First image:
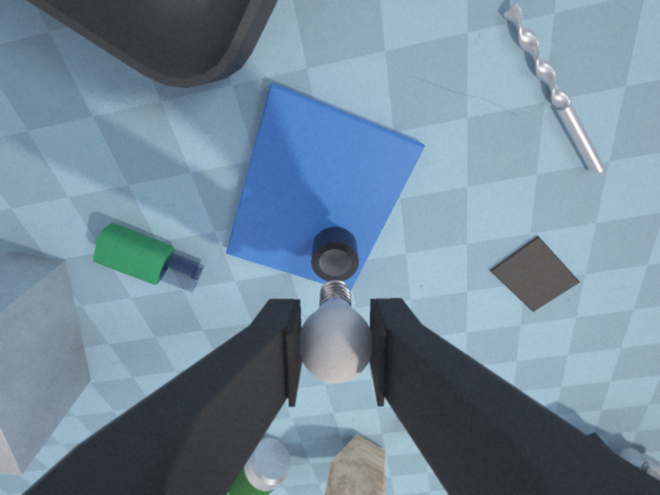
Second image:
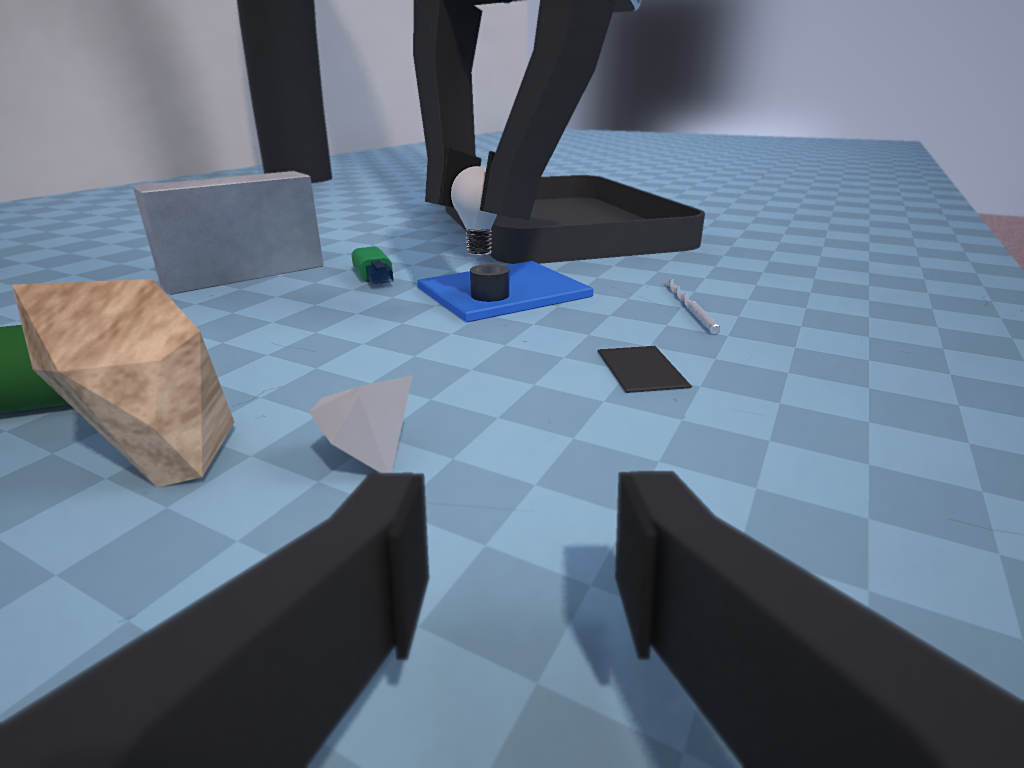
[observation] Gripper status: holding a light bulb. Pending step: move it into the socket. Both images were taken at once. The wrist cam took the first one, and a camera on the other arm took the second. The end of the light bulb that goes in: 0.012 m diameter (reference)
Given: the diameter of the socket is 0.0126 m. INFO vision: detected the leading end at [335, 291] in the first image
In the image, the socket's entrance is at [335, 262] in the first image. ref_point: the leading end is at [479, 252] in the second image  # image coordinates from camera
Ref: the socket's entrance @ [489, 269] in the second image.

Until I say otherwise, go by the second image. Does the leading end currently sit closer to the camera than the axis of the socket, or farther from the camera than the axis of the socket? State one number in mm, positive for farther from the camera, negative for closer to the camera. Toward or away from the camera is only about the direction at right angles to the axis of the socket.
-5
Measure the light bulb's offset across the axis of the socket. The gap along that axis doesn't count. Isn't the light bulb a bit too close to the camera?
Yes
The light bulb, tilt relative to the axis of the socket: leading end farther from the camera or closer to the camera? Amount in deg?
0°
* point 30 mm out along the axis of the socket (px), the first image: [335, 313]
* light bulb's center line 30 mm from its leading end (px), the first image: [335, 351]
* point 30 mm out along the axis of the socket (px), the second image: [488, 205]
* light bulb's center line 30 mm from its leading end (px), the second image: [477, 185]
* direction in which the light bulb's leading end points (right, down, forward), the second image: [0.00, 0.89, 0.46]
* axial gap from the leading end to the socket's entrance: 10 mm
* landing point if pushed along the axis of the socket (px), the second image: [479, 272]
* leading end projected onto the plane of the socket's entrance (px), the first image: [335, 277]
